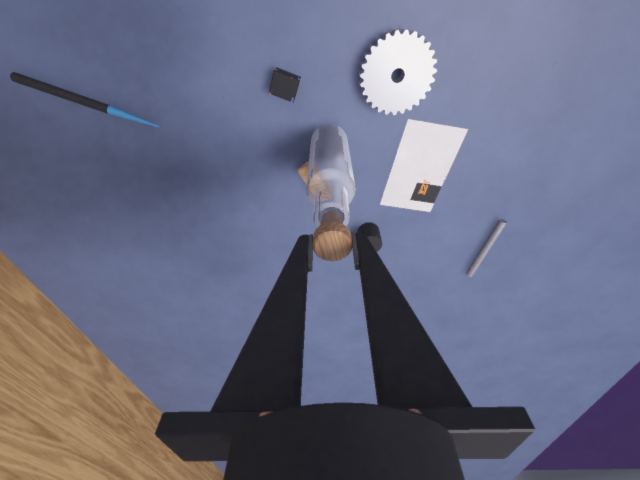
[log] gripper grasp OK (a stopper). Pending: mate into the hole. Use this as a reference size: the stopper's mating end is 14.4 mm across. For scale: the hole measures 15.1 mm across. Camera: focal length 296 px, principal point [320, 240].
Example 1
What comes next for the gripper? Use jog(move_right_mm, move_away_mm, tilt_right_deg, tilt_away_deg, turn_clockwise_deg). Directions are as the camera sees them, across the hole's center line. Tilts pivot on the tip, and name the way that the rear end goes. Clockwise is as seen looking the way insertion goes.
jog(0.0, 0.3, 0, 0, 0)
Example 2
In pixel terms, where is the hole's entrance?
[331, 217]
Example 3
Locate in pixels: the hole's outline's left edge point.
[318, 218]
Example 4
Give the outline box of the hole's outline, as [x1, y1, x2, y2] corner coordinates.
[318, 206, 344, 228]
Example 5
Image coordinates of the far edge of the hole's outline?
[331, 228]
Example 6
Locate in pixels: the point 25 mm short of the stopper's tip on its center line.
[332, 246]
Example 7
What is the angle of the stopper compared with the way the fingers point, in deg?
0°
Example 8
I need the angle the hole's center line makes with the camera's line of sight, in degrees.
34°
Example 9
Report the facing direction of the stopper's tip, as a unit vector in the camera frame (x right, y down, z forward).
[0.01, -0.63, 0.78]
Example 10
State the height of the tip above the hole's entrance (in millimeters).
1.4 mm
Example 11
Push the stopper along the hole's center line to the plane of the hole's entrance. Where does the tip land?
[331, 217]
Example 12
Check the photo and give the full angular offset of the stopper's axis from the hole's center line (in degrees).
1°
